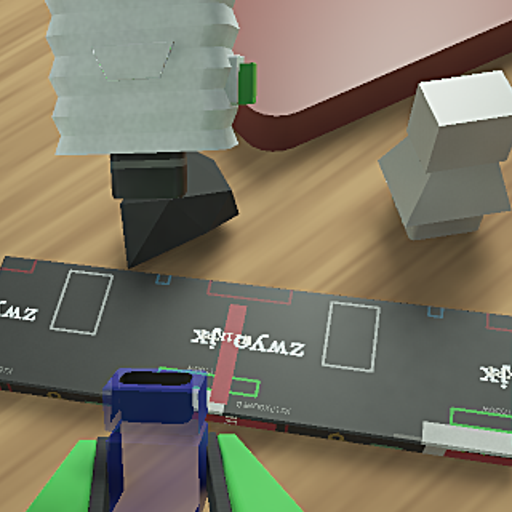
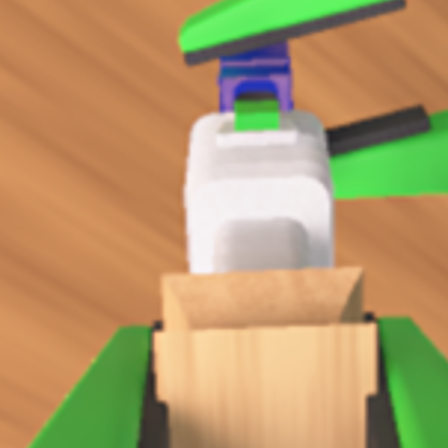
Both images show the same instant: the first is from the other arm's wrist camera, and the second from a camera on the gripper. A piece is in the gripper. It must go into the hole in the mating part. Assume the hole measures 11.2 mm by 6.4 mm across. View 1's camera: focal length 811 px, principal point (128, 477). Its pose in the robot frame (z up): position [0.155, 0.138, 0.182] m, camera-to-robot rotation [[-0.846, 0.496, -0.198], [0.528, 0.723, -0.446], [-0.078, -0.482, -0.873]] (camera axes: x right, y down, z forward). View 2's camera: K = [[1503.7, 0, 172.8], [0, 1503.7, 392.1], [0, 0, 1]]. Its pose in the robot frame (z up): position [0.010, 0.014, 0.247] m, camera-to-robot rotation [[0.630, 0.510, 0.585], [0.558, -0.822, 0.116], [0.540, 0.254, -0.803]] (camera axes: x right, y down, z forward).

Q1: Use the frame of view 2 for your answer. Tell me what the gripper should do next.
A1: It's lined up and straight, so push it straight in.

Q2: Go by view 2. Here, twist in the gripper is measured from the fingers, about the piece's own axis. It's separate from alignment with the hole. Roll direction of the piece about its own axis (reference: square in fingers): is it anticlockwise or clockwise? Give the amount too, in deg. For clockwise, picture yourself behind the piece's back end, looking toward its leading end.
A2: 0°

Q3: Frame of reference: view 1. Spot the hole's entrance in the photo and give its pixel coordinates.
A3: (155, 378)

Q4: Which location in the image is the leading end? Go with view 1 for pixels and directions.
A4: (149, 196)

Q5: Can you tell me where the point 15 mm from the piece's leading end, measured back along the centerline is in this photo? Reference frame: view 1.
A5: (145, 78)

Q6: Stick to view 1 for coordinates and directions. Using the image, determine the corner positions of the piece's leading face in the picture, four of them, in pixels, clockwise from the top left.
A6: (111, 199), (120, 195), (187, 193), (180, 198)

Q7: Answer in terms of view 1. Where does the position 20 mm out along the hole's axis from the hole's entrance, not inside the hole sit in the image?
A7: (151, 246)

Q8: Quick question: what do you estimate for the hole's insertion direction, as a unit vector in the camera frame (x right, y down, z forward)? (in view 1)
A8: [0.05, 0.90, 0.42]

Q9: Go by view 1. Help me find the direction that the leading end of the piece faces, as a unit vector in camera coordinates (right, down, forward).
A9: [0.05, 0.90, 0.42]

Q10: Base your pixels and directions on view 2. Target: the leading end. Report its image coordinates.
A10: (259, 194)

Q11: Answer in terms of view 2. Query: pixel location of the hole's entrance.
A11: (257, 131)

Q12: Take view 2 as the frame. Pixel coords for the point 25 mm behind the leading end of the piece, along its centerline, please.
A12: (261, 271)

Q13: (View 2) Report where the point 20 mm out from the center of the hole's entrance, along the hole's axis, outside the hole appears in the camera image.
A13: (258, 177)

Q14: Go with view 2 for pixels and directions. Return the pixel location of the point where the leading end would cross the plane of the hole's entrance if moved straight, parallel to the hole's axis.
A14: (257, 131)

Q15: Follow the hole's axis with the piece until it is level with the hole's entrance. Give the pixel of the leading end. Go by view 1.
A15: (155, 378)
